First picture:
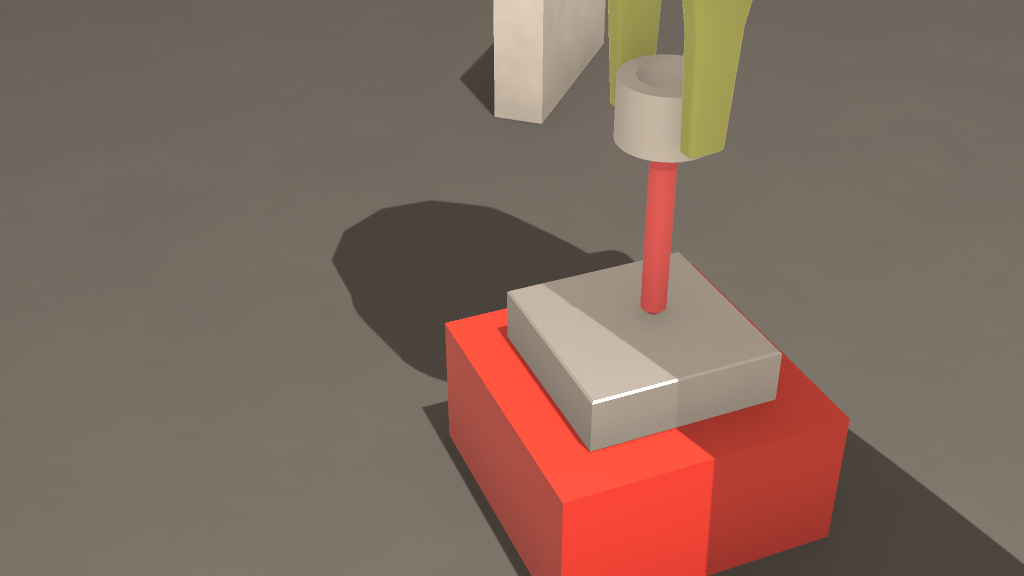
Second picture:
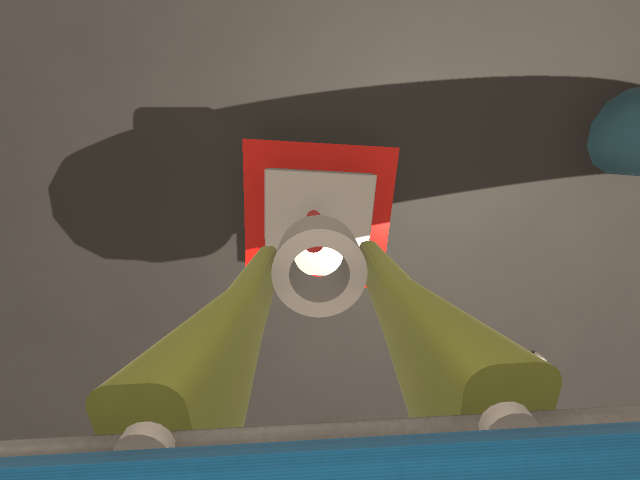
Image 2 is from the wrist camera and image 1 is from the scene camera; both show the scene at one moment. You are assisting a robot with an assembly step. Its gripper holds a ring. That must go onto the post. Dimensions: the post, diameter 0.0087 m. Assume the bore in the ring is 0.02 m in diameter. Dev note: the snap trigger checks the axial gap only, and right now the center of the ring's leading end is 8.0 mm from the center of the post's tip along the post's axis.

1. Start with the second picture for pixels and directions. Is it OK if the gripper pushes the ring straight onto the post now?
Yes. It's lined up and straight, so slide it straight on.
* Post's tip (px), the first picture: [663, 159]
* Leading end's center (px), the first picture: [665, 139]
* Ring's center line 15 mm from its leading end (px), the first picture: [668, 93]
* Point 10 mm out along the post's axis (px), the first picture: [665, 130]
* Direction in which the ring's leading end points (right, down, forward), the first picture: [0.00, 0.83, 0.55]
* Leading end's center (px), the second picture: [318, 253]
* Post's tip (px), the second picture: [313, 244]
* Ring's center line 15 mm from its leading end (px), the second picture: [319, 268]
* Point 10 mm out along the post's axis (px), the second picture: [313, 252]
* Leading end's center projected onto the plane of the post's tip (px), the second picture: [318, 247]
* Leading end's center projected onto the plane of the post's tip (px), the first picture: [663, 162]
